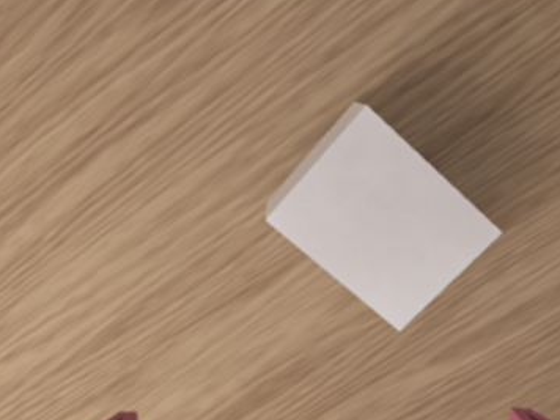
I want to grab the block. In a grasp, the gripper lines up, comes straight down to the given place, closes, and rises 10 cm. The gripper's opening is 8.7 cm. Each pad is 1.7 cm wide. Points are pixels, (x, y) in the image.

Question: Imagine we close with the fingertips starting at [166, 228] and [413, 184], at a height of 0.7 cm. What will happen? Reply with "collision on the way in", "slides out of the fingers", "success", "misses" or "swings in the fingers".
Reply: collision on the way in
